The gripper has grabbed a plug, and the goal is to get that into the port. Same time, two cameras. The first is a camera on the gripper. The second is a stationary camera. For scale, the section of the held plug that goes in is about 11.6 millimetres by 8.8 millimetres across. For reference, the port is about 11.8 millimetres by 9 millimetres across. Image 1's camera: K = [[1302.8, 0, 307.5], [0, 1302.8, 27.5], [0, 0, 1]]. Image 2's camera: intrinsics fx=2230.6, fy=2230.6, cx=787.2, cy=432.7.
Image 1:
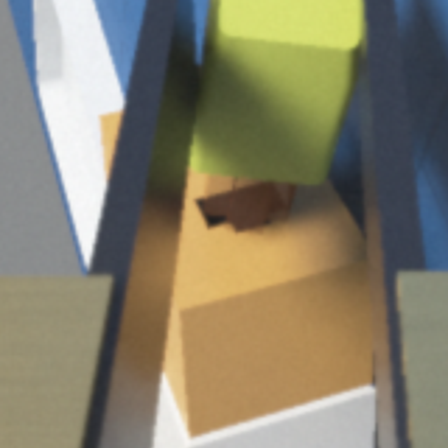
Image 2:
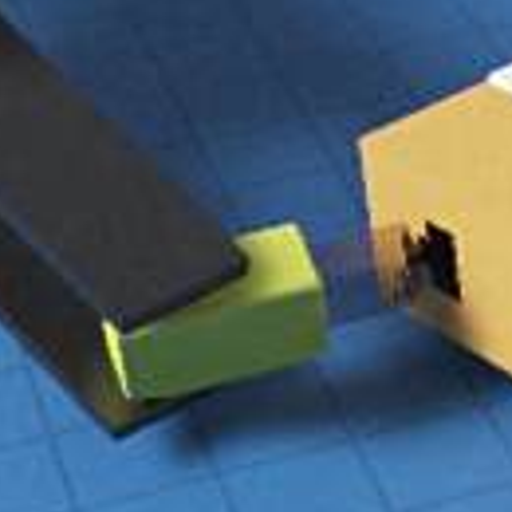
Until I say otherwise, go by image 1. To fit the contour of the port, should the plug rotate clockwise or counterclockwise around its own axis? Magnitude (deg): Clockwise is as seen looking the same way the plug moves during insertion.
21° counterclockwise
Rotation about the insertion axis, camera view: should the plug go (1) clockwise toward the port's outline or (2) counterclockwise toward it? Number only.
2
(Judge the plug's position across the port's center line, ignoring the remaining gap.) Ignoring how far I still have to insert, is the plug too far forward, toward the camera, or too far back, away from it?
It's too far forward.
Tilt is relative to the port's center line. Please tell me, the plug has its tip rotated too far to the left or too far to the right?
Too far to the left.
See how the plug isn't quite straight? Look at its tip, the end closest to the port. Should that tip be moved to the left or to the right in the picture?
Right
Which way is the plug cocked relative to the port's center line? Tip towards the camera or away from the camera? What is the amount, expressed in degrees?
20° away
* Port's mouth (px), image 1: (240, 203)
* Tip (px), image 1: (246, 198)
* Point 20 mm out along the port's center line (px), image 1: (236, 88)
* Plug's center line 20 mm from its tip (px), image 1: (264, 118)
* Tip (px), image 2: (413, 262)
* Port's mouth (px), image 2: (443, 261)
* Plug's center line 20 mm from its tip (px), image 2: (278, 298)
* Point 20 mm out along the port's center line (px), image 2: (333, 317)
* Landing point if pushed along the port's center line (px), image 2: (430, 253)
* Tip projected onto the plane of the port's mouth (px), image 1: (246, 216)
